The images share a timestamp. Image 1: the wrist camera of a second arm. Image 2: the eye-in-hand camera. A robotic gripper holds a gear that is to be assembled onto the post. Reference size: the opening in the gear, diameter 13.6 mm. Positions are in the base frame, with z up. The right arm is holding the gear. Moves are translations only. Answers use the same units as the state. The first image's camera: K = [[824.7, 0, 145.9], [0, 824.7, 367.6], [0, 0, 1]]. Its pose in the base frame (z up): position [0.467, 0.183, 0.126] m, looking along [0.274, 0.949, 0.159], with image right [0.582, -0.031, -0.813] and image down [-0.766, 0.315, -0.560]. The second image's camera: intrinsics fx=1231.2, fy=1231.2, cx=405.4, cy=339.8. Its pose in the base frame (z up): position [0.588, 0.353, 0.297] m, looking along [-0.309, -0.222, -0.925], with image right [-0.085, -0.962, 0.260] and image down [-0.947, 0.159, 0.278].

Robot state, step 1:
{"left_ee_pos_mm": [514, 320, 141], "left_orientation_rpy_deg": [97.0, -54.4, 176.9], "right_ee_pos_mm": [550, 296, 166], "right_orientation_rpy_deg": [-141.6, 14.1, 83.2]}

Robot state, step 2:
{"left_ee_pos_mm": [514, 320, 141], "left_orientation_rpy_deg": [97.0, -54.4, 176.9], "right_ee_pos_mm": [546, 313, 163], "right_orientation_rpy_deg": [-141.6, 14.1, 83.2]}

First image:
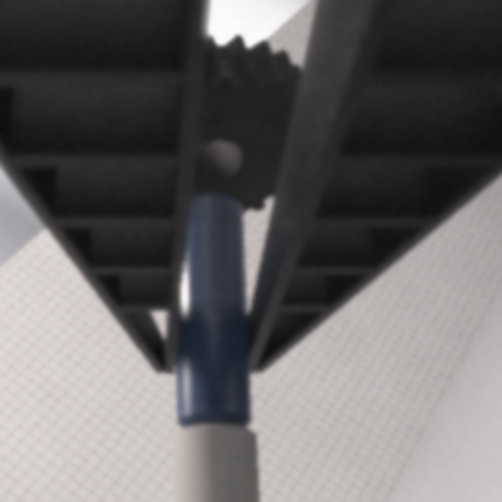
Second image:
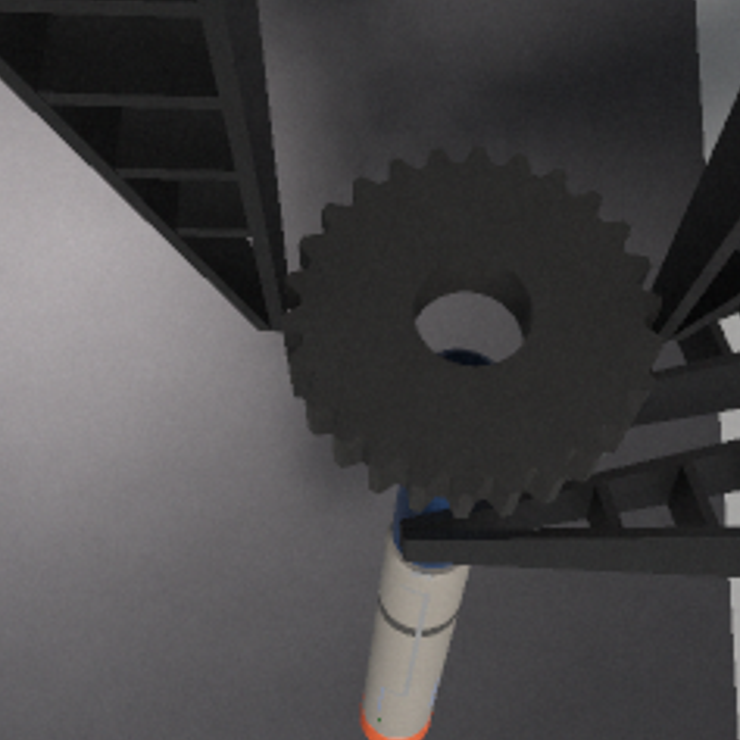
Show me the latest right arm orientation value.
[-141.6, 14.1, 83.2]
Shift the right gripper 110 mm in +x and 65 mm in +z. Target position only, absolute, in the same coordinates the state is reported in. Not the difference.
[656, 313, 228]
